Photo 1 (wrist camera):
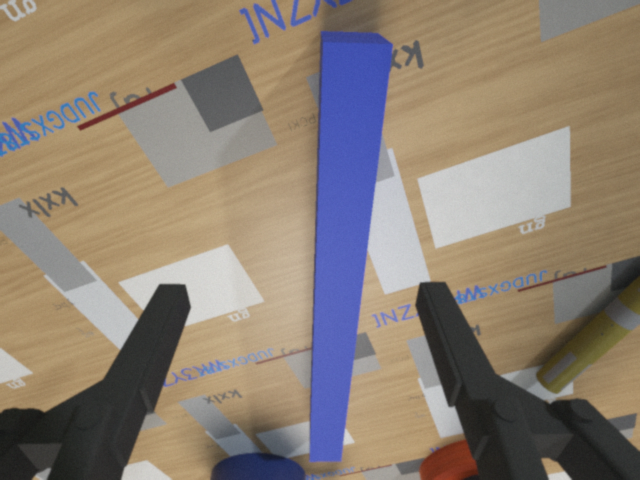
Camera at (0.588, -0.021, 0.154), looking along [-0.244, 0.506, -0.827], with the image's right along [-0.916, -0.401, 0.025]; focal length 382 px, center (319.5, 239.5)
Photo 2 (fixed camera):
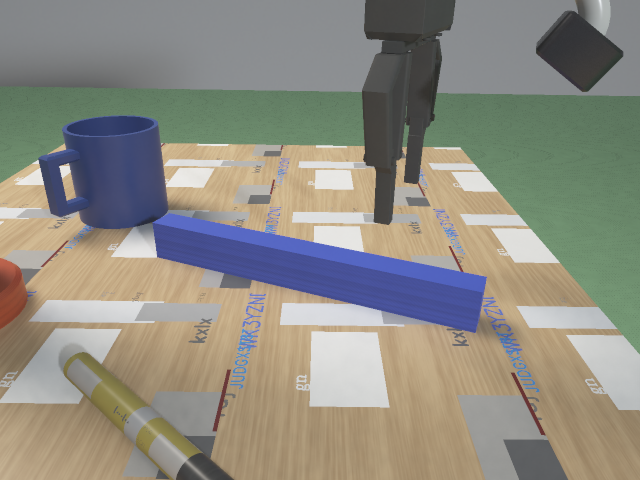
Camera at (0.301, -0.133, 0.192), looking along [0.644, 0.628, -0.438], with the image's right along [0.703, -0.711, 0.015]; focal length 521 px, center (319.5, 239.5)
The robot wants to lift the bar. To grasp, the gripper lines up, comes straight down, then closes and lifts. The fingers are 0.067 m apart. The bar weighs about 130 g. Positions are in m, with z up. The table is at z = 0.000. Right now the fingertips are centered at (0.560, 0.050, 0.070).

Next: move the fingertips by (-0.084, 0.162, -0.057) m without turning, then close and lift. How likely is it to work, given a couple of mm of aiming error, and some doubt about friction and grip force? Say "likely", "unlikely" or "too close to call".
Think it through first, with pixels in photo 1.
Open fingertips: (279, 436) and (377, 434)
Their height above the table: 0.012 m
Way in: clear.
The fingers overlap it by 0.017 m from their tips.
Width at the pads: 0.019 m
Once gripped, the pads press on it head-on.
Weight: about 130 g
Center of mass: (333, 309), 0.121 m horizontally from the middle of where it's gripped
The pads can hold that.
Answer: likely
